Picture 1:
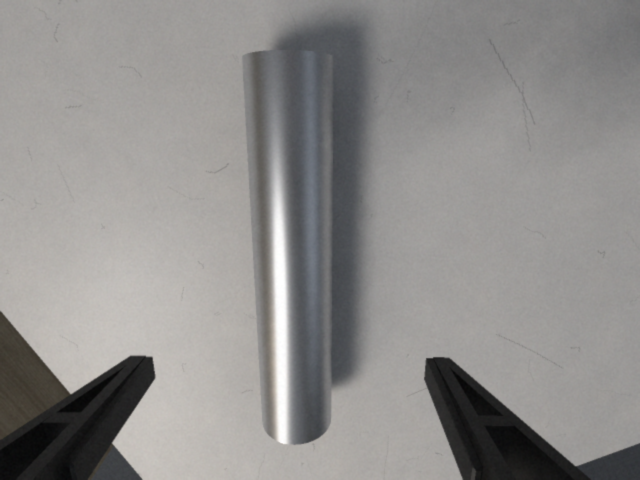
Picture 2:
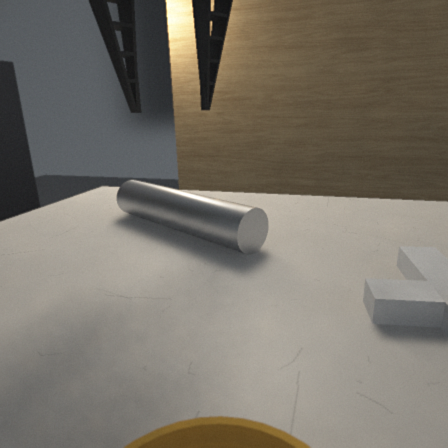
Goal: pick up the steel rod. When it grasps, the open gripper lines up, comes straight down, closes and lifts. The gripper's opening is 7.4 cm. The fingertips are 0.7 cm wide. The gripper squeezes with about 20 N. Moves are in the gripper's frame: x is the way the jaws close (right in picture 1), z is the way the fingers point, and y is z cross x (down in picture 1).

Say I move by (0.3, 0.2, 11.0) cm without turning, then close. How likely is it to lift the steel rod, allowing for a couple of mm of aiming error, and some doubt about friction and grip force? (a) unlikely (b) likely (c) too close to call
c

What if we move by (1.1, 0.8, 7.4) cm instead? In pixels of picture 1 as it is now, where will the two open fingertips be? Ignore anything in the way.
(248, 284) and (407, 284)

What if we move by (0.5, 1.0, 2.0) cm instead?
(200, 355) and (422, 356)
